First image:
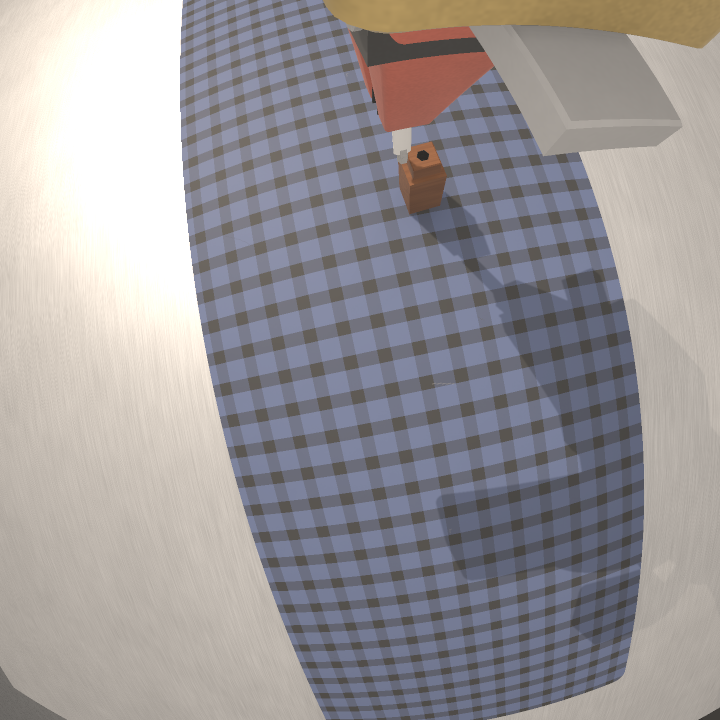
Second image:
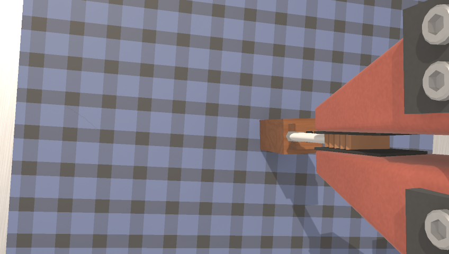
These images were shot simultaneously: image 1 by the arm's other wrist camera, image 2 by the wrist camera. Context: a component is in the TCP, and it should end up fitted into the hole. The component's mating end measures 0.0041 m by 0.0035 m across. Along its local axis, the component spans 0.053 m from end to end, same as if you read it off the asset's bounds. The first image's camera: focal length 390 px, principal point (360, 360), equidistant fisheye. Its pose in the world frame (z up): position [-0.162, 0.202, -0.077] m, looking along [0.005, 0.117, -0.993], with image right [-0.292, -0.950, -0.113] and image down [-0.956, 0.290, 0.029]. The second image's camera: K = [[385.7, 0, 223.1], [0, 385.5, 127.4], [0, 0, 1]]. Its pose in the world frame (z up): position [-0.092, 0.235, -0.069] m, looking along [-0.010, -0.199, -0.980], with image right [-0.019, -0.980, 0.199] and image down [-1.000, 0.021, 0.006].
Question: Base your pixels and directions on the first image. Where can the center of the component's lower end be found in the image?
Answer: (402, 159)

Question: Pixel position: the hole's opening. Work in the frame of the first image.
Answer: (422, 155)

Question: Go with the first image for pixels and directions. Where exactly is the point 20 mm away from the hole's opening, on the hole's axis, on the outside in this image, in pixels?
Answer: (425, 127)

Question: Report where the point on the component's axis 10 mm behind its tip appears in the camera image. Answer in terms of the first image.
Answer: (402, 146)

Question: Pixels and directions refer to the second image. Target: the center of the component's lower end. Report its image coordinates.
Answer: (290, 136)

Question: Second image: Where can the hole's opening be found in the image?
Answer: (309, 136)

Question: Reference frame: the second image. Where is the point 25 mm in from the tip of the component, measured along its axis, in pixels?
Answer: (320, 138)

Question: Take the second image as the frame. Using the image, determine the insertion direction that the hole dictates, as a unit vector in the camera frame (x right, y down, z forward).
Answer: [-0.20, -0.01, 0.98]

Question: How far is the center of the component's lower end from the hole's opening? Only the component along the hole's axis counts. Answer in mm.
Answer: 0 mm

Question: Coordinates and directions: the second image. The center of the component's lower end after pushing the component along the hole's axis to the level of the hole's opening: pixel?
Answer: (290, 136)

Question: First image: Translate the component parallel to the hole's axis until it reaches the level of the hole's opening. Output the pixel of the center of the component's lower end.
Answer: (402, 160)

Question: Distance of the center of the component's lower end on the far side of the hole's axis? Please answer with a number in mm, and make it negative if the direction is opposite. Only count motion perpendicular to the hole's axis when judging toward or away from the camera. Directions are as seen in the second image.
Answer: -8

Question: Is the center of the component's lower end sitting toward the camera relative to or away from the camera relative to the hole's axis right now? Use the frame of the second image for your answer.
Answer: Toward

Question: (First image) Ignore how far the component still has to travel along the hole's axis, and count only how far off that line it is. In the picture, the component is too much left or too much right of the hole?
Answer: Too much left

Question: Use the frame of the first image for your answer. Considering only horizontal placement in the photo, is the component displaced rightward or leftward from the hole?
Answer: It's displaced leftward.
